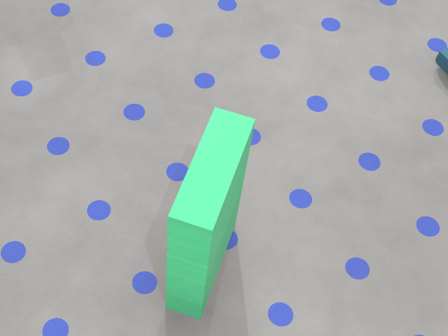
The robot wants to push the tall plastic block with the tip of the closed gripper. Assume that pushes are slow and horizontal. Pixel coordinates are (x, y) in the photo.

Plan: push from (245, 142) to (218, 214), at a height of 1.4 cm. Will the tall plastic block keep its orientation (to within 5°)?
Yes
